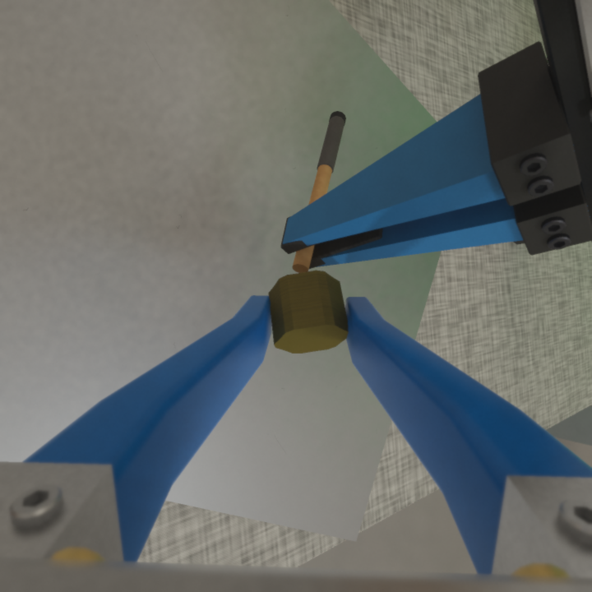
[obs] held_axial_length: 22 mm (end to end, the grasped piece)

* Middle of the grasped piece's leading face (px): [304, 288]
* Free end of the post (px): [300, 268]
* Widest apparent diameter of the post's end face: 17 px
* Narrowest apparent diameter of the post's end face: 9 px
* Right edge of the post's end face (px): [308, 270]
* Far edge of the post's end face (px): [299, 272]
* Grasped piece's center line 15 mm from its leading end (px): [309, 322]
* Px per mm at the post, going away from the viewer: 1.3
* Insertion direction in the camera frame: [0.21, -0.86, 0.46]
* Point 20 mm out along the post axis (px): [289, 311]
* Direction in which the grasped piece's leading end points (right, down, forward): [-0.12, -0.88, 0.45]
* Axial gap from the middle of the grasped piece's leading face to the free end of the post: 8 mm
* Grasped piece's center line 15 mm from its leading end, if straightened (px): [296, 322]
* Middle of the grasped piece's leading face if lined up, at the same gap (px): [295, 286]
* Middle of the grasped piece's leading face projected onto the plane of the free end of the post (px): [308, 270]
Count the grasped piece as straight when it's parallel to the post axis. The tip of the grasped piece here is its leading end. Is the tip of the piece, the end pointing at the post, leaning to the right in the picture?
No
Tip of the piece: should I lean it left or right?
Right.
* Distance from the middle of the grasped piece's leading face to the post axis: 3 mm
